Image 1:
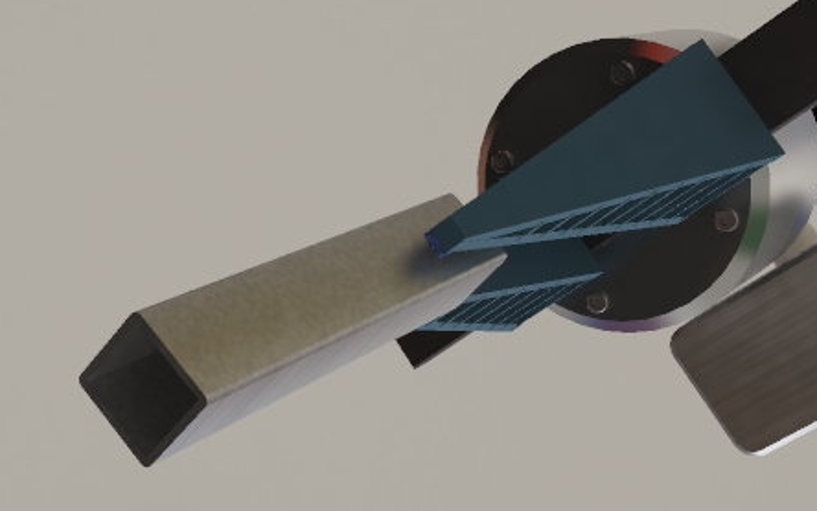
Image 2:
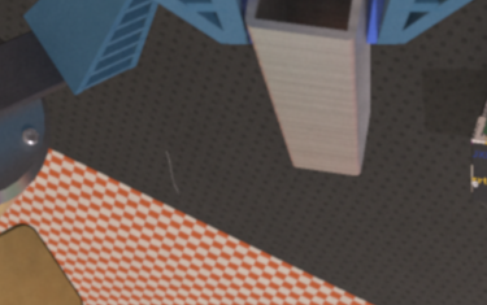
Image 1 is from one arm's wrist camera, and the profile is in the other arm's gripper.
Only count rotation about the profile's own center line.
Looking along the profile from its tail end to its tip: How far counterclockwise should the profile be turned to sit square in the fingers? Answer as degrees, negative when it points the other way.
9
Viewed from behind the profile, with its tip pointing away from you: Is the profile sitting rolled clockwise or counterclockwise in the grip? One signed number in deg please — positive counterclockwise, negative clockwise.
-9
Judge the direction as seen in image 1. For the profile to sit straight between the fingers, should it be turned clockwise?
Yes
